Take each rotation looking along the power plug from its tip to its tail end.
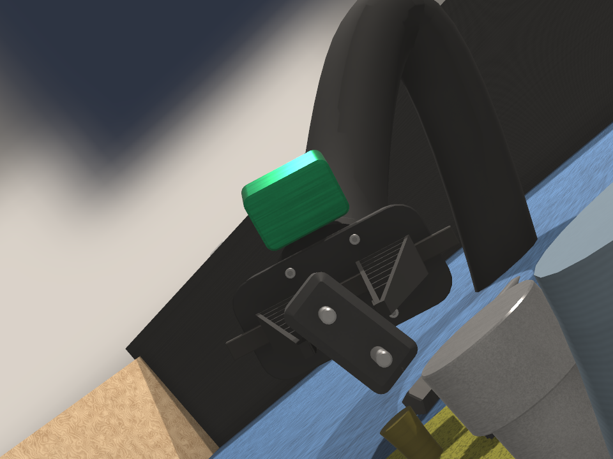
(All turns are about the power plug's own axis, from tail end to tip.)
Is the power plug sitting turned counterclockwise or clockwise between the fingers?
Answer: counterclockwise
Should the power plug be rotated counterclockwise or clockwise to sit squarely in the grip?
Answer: clockwise
